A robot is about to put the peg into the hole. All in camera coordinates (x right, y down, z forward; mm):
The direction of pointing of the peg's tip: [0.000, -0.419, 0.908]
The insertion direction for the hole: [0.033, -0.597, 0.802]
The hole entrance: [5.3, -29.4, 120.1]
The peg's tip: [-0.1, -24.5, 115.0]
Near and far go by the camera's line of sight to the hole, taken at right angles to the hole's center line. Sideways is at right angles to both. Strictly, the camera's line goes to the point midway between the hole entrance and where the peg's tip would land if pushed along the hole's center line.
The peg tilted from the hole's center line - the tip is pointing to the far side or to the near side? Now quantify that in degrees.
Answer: far side, 12°

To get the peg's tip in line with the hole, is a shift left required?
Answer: no

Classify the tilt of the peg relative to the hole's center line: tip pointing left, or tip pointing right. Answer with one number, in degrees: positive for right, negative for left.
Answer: -2

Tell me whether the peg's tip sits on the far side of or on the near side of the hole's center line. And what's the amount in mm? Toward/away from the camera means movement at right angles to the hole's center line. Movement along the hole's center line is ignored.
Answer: far side, 1.0 mm
